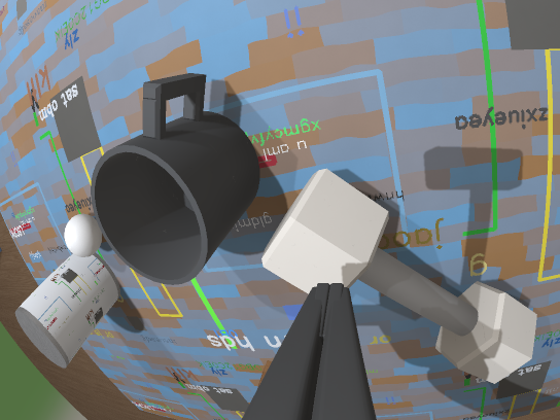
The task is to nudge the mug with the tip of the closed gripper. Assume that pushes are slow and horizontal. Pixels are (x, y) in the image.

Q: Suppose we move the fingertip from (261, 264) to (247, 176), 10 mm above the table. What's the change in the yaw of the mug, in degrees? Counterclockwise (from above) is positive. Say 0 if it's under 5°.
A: 19

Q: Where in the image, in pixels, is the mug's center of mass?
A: (184, 178)

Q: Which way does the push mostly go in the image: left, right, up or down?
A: up
